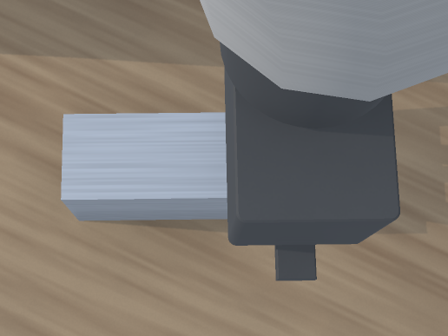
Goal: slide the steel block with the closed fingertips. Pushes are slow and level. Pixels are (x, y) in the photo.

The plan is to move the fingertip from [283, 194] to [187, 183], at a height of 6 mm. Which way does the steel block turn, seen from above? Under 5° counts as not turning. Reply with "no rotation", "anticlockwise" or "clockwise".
no rotation

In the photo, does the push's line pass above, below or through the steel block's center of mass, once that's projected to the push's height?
Through it

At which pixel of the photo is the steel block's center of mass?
[153, 169]

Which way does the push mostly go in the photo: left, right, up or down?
left
